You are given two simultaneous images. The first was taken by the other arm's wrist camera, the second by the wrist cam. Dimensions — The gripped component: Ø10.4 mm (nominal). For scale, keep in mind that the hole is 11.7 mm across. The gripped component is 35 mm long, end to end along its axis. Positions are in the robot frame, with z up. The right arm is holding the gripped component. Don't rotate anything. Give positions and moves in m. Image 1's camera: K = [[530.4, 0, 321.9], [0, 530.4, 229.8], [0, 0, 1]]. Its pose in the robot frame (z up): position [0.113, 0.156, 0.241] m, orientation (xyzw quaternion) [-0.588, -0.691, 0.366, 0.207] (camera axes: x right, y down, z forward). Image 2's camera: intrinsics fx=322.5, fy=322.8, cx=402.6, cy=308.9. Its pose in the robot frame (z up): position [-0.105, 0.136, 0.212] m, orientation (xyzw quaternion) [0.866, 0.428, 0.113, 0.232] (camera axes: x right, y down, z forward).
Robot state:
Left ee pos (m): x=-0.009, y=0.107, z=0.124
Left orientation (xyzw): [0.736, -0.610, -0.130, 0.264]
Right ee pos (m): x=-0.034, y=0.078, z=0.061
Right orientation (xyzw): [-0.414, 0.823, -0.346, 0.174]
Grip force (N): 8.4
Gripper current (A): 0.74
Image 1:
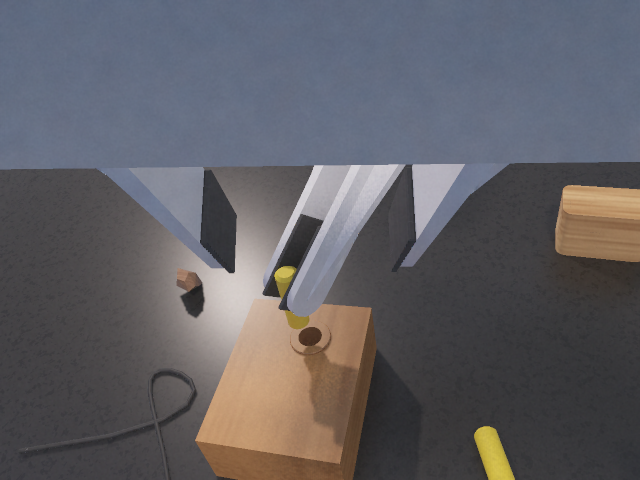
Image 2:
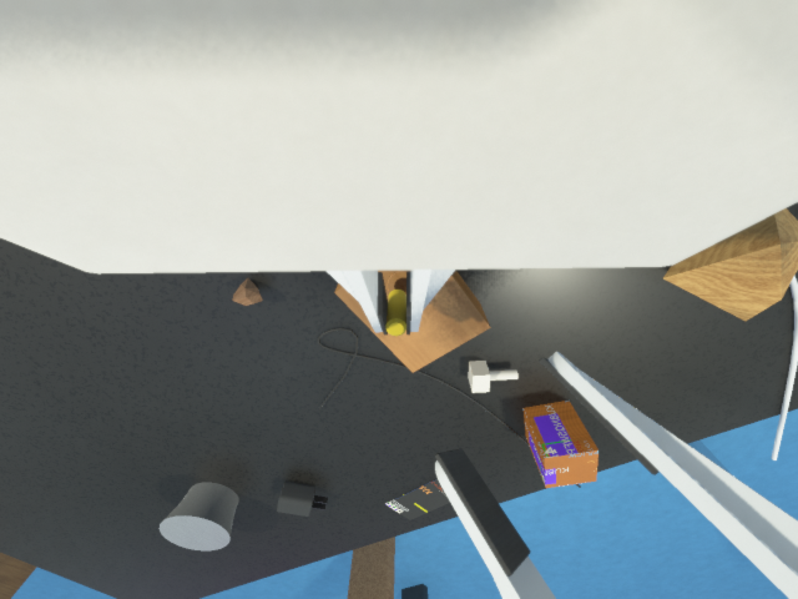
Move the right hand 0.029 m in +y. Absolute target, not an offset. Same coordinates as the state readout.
x=-0.034, y=0.107, z=0.061
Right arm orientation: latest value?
[-0.414, 0.823, -0.346, 0.174]
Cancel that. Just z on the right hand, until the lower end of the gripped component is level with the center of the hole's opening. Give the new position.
x=-0.034, y=0.078, z=0.052
